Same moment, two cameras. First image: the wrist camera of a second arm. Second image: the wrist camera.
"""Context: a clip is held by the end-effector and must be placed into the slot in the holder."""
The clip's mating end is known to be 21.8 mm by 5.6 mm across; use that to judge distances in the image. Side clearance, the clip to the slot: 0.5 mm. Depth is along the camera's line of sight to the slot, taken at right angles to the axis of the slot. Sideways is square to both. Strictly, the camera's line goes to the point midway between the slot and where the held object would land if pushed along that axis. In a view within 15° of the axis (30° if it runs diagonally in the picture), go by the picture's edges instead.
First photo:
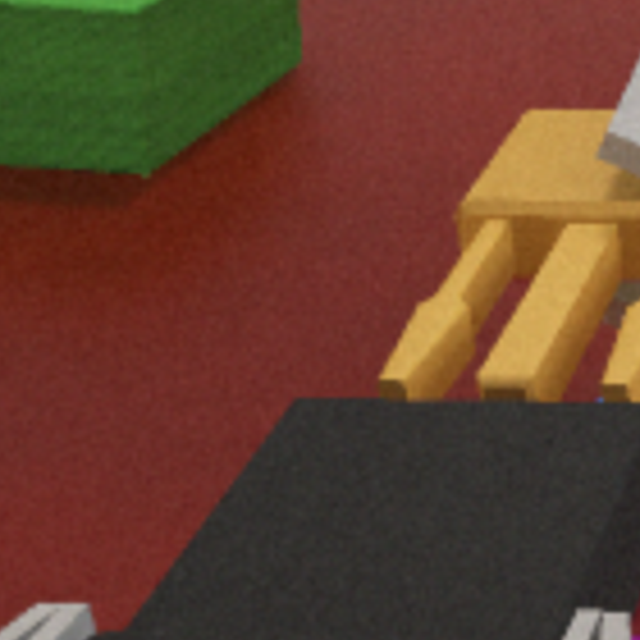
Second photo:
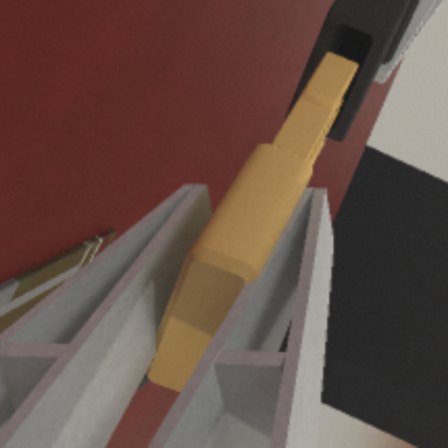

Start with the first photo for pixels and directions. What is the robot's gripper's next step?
It's lined up and straight, so slide it straight in.

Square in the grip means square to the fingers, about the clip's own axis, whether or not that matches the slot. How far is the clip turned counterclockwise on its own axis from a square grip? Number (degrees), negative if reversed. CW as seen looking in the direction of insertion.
-25.8
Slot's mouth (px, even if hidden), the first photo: [486, 457]
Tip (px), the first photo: [506, 411]
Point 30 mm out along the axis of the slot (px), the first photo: [609, 235]
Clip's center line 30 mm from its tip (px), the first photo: [622, 202]
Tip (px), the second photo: [324, 100]
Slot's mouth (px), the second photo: [336, 78]
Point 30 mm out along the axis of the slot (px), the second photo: [256, 219]
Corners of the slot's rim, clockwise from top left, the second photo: [338, 21], [375, 36], [333, 131], [298, 117]
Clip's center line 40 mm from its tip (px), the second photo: [198, 324]
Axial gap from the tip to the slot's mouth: 0.0052 m
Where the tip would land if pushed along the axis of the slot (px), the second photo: [336, 79]
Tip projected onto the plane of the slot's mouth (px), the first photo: [481, 455]

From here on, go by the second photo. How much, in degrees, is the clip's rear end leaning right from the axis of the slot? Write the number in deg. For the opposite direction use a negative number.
0.0
